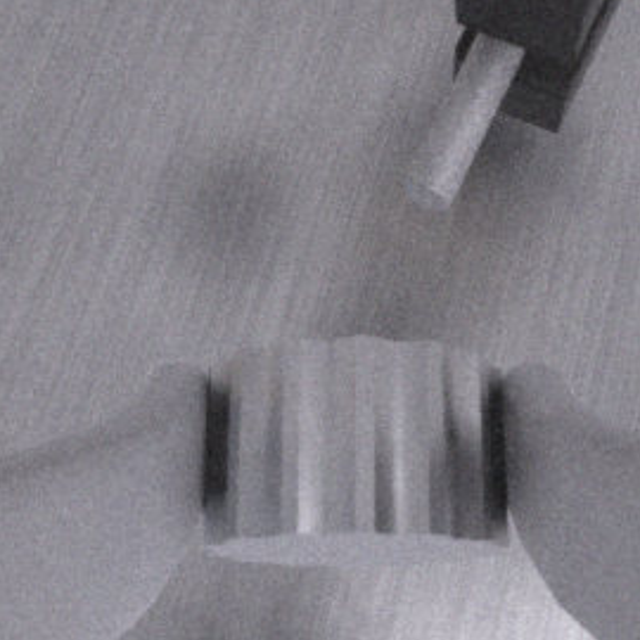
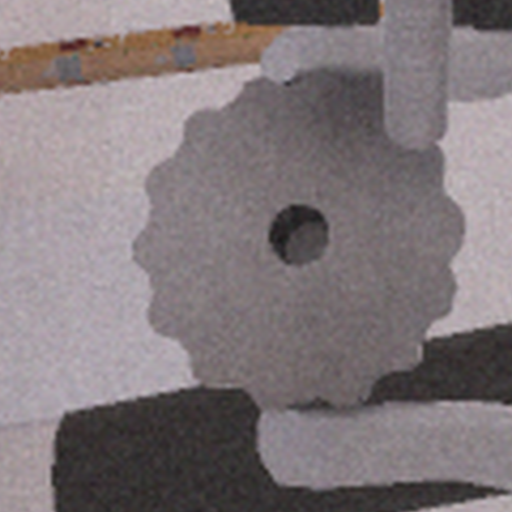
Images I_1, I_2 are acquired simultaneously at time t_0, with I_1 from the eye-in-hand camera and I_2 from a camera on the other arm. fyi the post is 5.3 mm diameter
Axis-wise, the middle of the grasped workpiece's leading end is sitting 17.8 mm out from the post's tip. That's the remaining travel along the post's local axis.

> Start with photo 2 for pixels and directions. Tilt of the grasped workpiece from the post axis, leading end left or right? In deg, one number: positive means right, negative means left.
-3

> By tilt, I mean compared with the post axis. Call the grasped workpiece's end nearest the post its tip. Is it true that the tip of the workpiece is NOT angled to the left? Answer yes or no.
no

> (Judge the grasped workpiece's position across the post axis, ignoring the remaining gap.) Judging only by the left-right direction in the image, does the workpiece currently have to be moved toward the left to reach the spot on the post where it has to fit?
No

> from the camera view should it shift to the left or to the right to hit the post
to the right

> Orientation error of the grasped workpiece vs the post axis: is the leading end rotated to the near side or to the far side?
near side

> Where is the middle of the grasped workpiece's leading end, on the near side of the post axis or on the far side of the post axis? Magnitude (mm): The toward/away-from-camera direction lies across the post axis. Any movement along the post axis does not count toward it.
0.9 mm to the far side

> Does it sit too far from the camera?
Yes.

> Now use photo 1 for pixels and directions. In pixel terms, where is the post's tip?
(425, 196)

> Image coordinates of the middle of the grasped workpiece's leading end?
(355, 376)

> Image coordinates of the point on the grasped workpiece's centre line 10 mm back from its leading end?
(355, 470)

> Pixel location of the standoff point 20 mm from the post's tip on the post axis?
(339, 370)

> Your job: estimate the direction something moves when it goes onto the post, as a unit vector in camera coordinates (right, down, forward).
[0.43, -0.86, 0.27]

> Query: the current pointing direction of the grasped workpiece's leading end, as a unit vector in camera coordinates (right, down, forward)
[0.00, -0.94, 0.34]

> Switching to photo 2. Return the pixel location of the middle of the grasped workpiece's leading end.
(299, 234)

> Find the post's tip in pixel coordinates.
(416, 122)

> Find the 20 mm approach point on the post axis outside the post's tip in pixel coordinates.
(414, 249)

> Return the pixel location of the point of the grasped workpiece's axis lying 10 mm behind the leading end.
(308, 245)

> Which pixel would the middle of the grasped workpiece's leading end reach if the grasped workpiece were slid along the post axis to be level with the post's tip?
(288, 120)

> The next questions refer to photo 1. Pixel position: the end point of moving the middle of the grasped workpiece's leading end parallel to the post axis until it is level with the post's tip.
(425, 233)

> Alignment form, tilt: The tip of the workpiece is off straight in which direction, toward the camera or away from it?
The tip is off straight by 5° away from the camera.

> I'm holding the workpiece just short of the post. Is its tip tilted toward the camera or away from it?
Away from the camera.
